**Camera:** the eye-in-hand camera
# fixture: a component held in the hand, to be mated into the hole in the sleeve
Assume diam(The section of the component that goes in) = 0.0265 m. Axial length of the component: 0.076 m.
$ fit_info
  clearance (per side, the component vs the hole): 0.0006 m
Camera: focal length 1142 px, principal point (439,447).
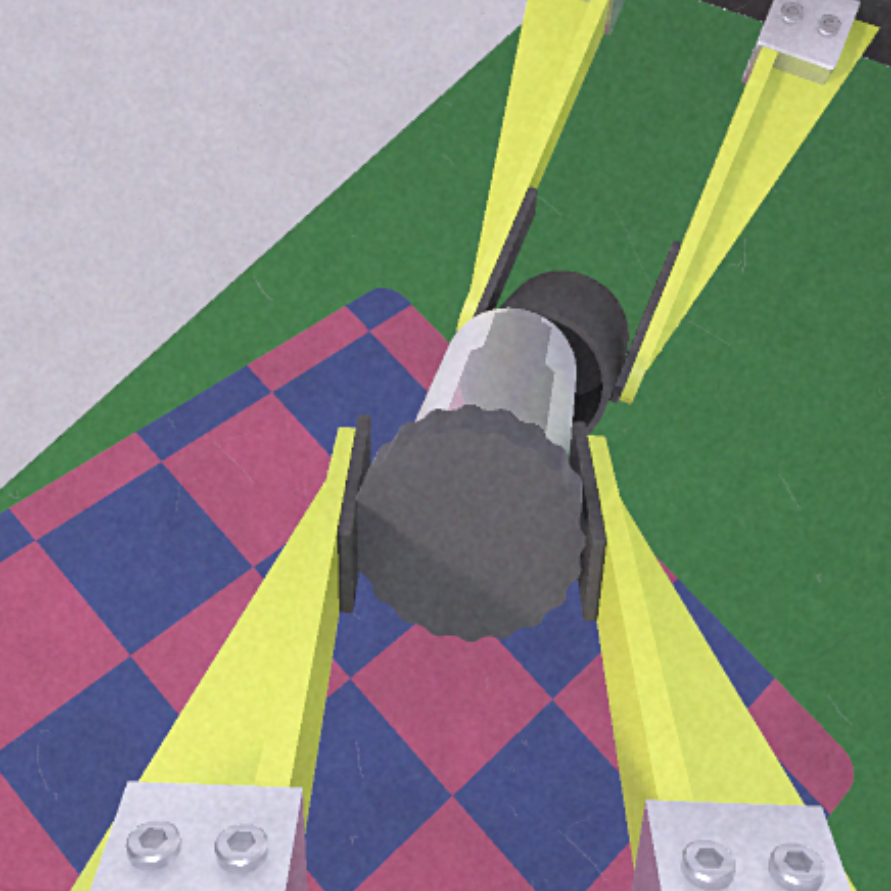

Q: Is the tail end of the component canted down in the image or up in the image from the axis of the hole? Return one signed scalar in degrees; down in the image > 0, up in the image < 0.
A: 1

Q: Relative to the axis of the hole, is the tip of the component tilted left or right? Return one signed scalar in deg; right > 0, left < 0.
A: -7

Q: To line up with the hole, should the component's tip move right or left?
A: Right

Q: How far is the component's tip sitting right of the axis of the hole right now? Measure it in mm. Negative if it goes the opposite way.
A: -5

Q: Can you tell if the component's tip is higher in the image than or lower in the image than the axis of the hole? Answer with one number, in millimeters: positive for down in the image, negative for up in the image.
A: -3

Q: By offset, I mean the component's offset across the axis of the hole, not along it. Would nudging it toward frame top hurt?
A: Yes

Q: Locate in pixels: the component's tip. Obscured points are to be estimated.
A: (510,371)

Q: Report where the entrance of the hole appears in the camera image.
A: (533,383)

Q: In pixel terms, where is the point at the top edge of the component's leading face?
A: (511,313)

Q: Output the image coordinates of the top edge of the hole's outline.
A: (535,316)

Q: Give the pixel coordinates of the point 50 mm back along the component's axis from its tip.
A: (484,467)

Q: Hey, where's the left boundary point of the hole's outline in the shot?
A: (466,378)

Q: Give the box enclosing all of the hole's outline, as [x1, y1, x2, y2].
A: [466, 316, 602, 448]

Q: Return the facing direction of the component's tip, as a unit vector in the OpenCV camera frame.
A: [0.14, -0.37, 0.92]

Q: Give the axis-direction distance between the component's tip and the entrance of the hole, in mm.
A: 2 mm

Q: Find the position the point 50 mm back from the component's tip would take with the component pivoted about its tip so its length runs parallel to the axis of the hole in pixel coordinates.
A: (447,461)

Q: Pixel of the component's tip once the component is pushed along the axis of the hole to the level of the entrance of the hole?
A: (511,368)
